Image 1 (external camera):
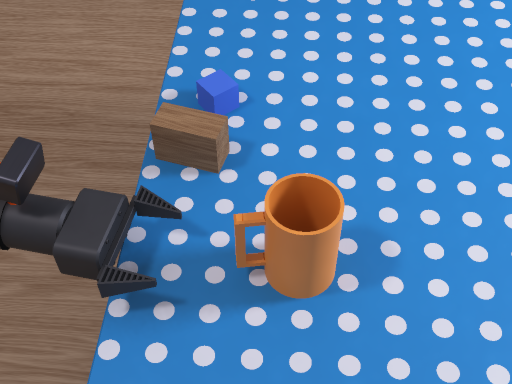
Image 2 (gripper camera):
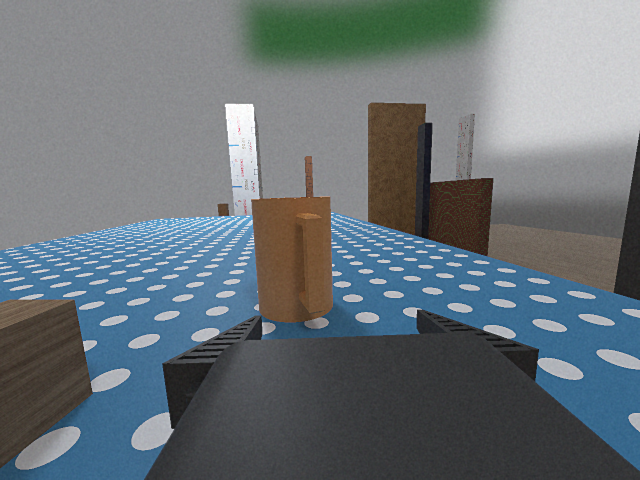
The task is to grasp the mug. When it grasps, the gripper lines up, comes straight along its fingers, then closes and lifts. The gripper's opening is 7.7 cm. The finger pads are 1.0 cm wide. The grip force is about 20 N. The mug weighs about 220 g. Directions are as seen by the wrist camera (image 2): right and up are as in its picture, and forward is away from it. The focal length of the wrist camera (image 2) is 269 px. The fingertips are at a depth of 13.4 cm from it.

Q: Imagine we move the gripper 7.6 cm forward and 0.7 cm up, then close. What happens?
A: It's held firmly, and lifts cleanly.
